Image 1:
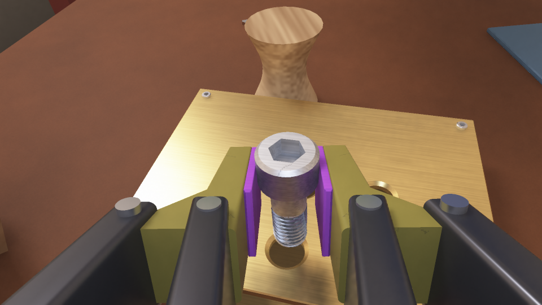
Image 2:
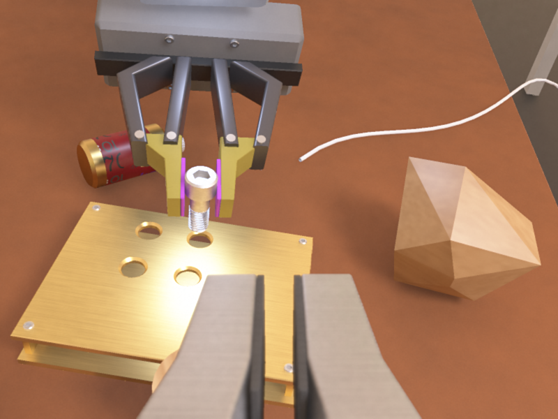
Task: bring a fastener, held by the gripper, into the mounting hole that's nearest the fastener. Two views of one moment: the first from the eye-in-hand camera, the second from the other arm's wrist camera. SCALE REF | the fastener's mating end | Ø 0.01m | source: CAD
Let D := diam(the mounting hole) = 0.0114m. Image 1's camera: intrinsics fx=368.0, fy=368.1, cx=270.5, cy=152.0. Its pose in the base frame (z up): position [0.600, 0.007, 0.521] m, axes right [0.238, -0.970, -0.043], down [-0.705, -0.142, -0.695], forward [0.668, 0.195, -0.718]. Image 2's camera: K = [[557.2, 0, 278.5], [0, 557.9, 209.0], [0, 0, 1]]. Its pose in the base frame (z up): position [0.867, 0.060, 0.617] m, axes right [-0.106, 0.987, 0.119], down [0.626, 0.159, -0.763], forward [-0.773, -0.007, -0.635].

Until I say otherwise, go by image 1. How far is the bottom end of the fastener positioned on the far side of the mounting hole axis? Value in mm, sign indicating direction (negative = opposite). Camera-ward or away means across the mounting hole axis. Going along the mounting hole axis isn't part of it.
0.0
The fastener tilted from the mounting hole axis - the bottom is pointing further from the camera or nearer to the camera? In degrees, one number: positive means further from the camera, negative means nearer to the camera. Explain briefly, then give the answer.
If it were straight, the fastener would be seen about 32° from end-on
It's seen about 35° from end-on
Its top leans 35 - 32 = 3° further from the camera, so its bottom points nearer to the camera
So: -3
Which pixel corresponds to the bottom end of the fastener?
(290, 233)
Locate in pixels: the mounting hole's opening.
(286, 248)
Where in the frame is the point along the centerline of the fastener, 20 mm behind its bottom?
(288, 189)
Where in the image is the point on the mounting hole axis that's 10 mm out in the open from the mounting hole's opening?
(286, 231)
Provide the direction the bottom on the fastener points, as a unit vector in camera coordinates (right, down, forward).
[0.06, 0.73, 0.68]
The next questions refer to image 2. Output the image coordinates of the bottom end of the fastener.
(198, 226)
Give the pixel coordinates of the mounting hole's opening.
(199, 238)
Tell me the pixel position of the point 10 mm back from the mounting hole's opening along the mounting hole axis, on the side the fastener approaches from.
(200, 224)
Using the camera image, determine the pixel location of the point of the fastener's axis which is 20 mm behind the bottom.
(200, 197)
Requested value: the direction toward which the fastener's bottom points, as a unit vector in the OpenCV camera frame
[-0.14, 0.73, 0.67]
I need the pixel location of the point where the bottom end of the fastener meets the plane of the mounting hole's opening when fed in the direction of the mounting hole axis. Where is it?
(197, 238)
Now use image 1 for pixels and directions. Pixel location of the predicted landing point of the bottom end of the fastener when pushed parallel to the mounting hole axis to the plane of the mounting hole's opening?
(290, 248)
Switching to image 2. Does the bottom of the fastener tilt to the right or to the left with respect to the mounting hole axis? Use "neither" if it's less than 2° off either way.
neither
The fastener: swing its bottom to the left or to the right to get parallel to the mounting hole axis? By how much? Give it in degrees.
right, 1°
